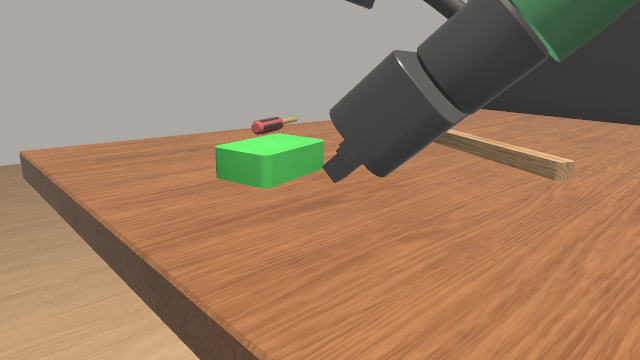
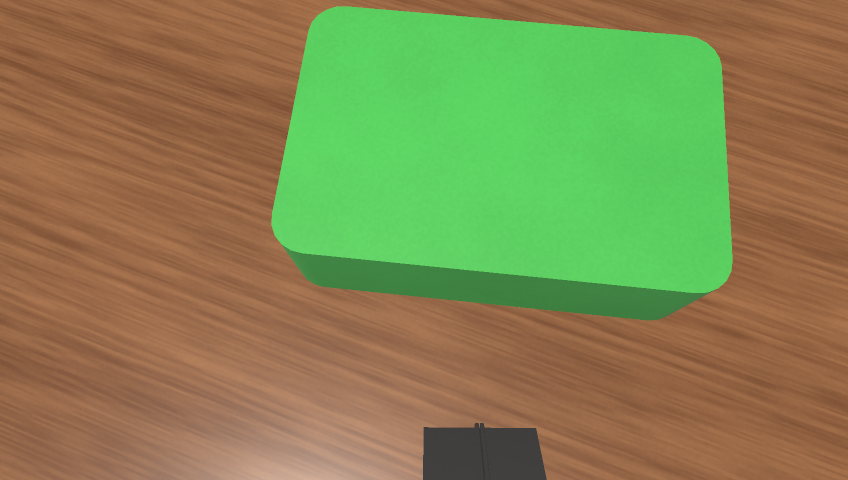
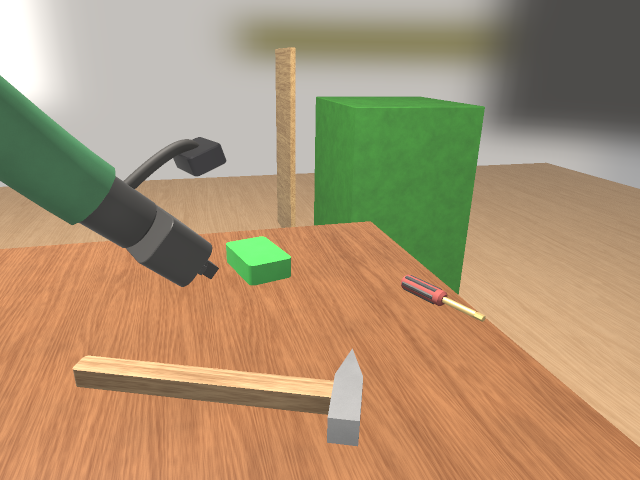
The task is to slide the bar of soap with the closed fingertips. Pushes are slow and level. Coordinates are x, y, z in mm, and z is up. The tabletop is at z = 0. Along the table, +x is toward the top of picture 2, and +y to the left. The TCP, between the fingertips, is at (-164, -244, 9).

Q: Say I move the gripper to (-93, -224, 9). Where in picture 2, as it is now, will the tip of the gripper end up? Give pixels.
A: (383, 131)

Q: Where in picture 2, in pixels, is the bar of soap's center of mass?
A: (498, 165)

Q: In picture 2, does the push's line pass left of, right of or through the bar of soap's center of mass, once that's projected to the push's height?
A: Left of it

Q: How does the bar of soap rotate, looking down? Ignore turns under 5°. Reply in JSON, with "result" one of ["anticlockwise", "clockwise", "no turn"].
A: {"result": "clockwise"}
